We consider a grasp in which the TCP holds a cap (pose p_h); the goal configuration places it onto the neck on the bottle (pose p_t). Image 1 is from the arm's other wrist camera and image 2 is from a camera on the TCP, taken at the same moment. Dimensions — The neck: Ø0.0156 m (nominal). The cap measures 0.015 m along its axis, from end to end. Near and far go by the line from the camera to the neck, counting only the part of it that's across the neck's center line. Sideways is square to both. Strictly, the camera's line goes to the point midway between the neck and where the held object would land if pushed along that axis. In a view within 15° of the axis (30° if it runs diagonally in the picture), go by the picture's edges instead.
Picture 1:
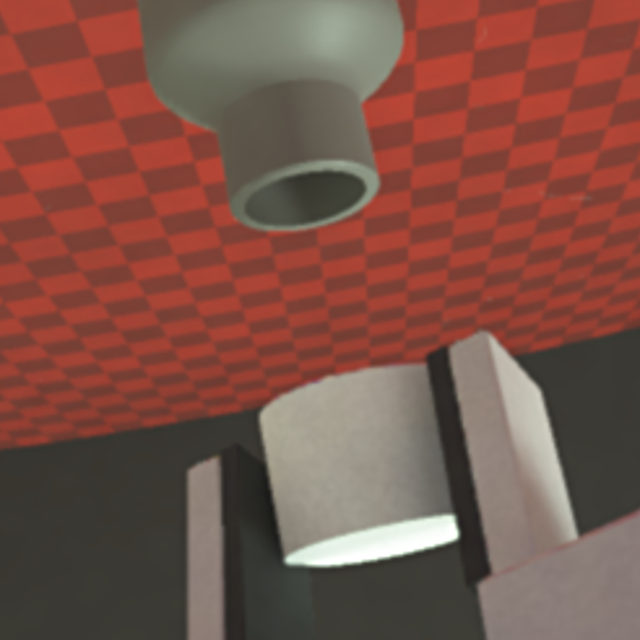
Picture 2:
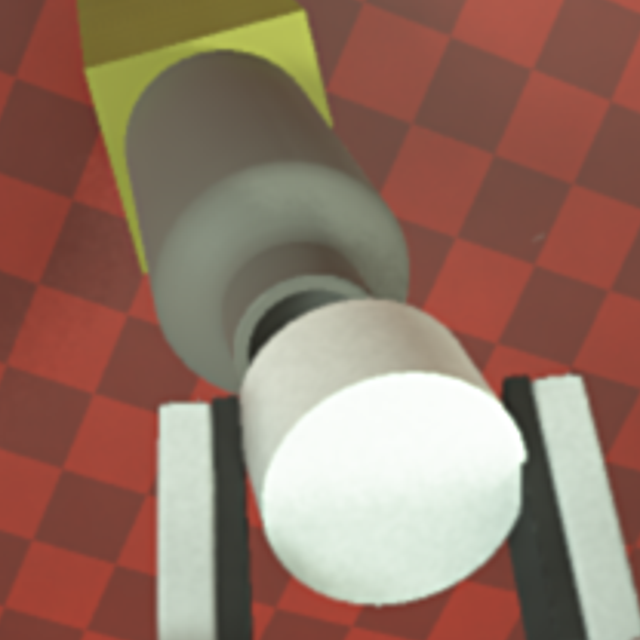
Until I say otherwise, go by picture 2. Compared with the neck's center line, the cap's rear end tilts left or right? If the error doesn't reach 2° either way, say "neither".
neither

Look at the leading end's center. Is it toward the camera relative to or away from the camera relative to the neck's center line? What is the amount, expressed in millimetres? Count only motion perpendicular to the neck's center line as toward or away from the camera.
Toward, 3.6 mm

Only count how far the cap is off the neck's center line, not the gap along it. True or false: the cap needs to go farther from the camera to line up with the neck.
True
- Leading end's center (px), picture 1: (361, 397)
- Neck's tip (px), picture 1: (305, 199)
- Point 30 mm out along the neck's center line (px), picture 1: (362, 481)
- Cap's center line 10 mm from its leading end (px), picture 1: (381, 493)
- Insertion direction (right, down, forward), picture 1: [-0.17, -0.84, 0.52]
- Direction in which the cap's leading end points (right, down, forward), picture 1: [-0.17, -0.84, 0.52]
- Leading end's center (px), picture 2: (356, 407)
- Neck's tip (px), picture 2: (312, 348)
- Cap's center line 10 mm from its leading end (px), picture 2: (382, 463)
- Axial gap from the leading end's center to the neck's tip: 20.9 mm
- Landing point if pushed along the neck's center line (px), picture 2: (311, 313)
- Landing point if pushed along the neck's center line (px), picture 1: (322, 210)
